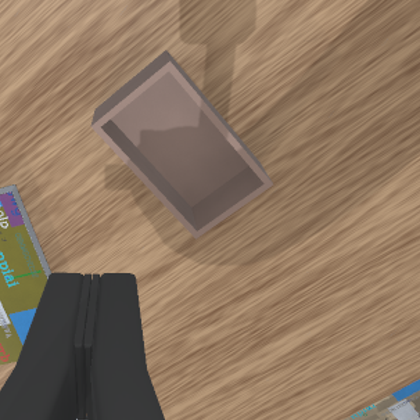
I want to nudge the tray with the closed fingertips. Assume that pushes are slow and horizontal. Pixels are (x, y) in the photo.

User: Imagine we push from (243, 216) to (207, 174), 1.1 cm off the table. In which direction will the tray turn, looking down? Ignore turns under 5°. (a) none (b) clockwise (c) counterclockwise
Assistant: a
